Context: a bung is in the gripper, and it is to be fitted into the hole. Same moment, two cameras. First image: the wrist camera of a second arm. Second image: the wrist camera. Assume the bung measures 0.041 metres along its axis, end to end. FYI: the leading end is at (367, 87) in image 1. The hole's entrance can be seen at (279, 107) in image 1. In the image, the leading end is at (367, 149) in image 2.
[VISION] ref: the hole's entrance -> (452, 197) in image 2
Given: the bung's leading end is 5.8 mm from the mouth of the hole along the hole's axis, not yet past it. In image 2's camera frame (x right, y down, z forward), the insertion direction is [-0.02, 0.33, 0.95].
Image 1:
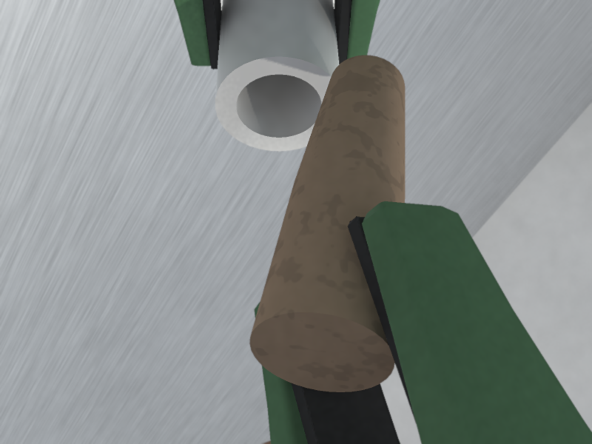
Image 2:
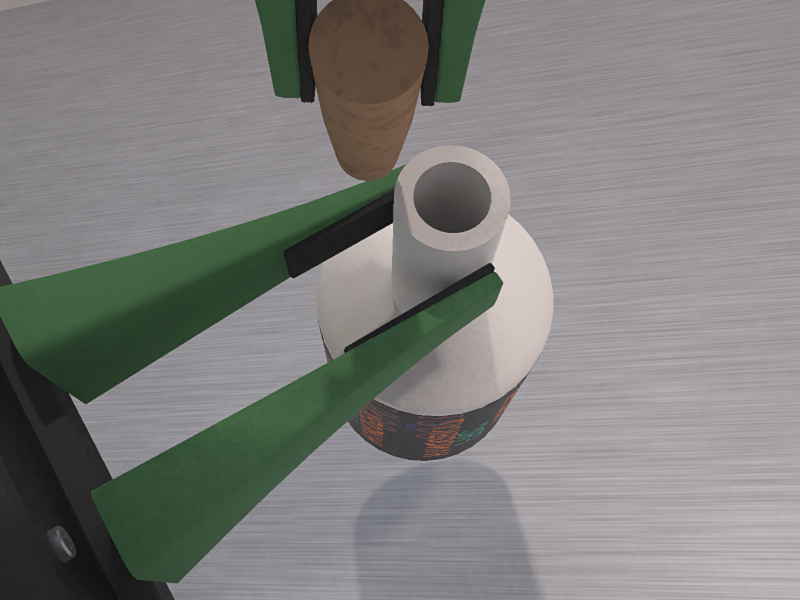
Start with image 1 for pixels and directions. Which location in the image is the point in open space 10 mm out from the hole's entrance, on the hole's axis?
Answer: (279, 157)
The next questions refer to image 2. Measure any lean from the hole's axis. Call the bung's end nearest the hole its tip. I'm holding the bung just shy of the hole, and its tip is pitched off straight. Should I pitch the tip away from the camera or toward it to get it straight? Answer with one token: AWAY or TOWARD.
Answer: TOWARD
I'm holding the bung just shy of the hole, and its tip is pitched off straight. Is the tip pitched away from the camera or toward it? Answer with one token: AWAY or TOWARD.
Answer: AWAY
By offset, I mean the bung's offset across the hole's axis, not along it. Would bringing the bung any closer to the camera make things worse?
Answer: No
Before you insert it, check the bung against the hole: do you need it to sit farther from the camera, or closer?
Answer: Closer
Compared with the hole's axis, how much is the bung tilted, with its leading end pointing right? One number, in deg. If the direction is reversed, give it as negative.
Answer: -2
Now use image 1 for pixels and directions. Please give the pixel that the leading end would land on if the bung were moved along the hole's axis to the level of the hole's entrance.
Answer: (363, 59)
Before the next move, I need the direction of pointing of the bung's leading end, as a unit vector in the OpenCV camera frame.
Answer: [0.17, -0.73, 0.66]
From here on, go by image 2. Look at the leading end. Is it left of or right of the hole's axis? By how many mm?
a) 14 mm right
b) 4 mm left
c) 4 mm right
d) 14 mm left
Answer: d
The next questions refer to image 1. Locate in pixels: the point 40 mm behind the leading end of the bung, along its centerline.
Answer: (322, 346)
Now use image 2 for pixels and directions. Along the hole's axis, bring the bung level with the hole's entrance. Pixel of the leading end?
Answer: (367, 167)
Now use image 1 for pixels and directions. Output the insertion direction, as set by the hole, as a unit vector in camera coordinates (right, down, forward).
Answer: [-0.02, -0.80, 0.60]
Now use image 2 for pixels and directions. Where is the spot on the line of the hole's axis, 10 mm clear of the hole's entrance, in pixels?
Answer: (457, 168)
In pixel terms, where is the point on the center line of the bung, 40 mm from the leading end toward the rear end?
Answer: (368, 49)
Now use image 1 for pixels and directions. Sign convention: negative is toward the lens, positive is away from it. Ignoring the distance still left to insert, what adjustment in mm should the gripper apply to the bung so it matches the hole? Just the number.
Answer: 8
